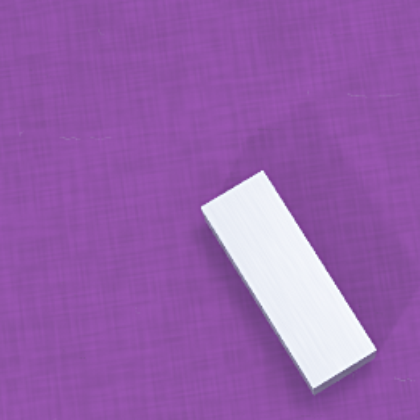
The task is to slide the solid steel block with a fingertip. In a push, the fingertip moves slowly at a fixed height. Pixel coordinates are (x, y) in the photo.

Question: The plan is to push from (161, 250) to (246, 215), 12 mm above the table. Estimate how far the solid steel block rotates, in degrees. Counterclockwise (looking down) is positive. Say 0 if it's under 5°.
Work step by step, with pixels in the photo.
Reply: In the photo, it goes mostly right.
The center of mass is at (288, 283).
The push's line passes above the center of mass.
Pushing right, above the center of mass, turns it clockwise.
Answer: -20
